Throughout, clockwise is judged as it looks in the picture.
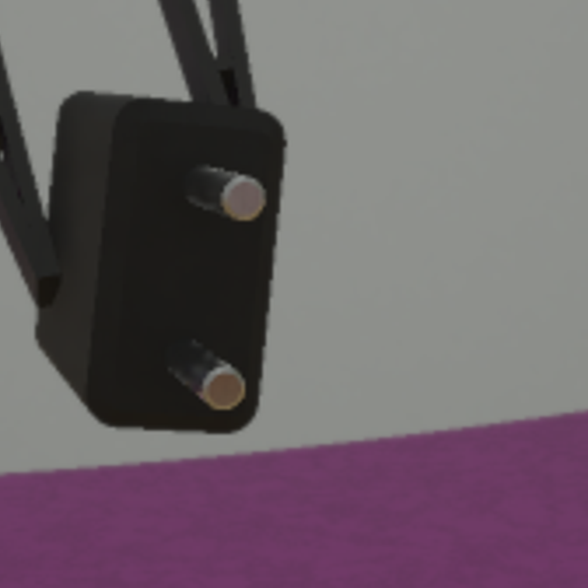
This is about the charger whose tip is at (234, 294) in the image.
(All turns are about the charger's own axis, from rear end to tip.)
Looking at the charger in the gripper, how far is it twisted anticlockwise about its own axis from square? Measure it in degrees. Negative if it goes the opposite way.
-17
